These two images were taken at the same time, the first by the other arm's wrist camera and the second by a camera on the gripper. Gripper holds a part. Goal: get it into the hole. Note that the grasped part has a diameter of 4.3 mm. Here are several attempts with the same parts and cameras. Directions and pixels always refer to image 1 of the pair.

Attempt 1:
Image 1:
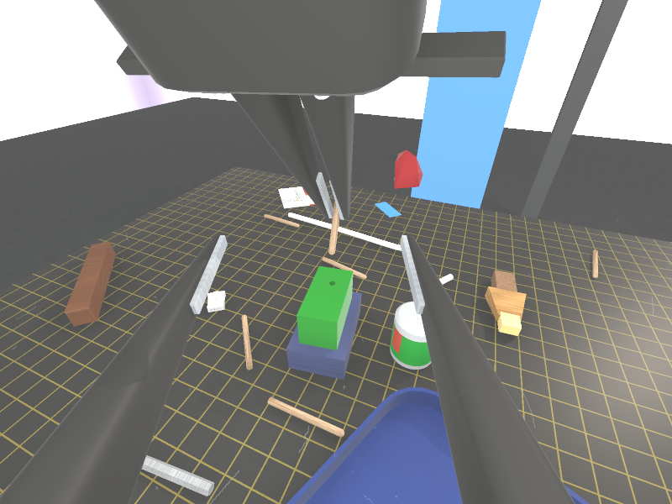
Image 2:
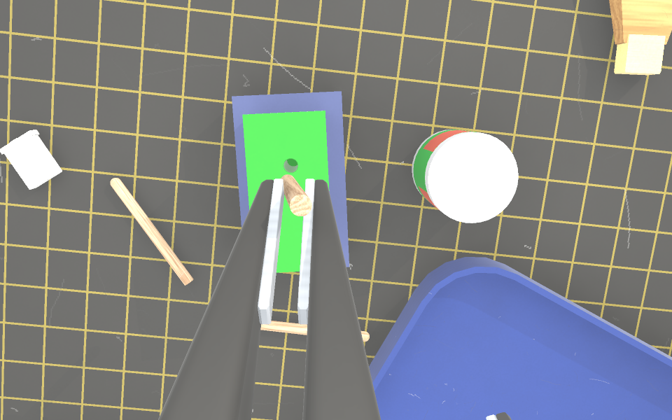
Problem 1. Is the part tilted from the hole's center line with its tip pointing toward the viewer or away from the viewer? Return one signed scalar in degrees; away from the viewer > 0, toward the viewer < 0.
0
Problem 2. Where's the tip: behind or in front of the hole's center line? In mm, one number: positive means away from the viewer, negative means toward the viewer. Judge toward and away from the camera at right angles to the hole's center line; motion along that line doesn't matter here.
-1.9
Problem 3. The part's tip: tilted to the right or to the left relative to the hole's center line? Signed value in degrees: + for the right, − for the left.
-6
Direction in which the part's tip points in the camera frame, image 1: [-0.11, 0.81, 0.57]

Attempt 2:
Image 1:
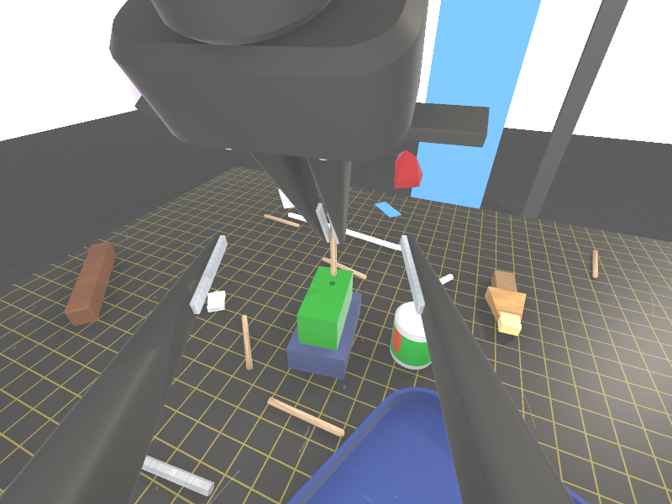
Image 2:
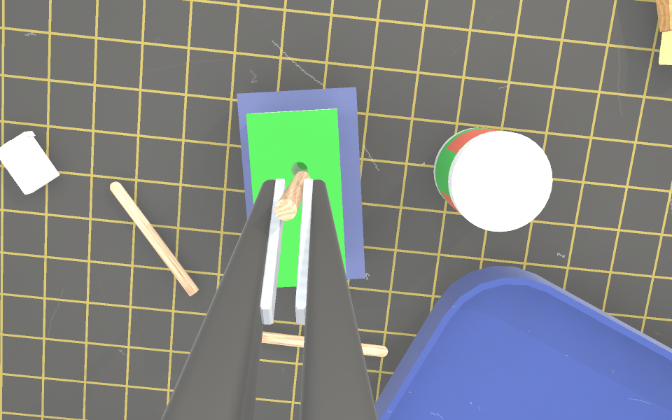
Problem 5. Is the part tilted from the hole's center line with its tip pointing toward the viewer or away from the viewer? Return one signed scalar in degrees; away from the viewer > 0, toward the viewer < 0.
0
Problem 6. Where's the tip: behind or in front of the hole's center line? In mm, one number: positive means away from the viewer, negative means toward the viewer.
-1.6
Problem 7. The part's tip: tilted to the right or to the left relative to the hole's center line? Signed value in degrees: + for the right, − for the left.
0
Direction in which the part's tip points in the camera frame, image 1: [0.00, 0.82, 0.57]

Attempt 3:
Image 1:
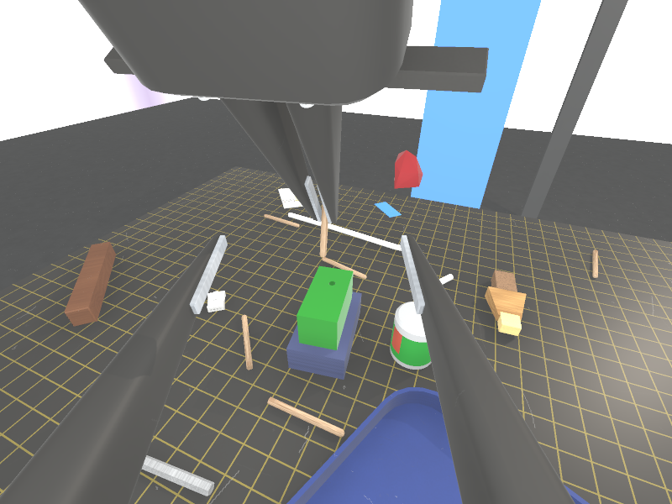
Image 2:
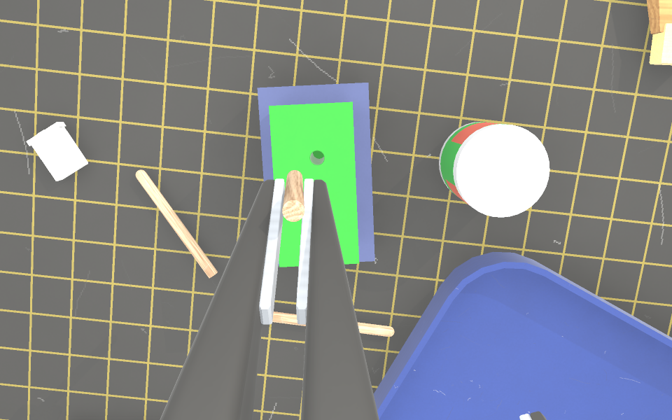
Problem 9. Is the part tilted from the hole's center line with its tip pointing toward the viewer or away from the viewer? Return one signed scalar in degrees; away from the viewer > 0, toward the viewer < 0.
2
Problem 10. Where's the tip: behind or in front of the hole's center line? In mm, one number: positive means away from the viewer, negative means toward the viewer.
-1.3
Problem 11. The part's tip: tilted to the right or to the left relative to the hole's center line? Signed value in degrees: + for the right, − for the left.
-3
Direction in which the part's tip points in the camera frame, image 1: [-0.07, 0.80, 0.60]
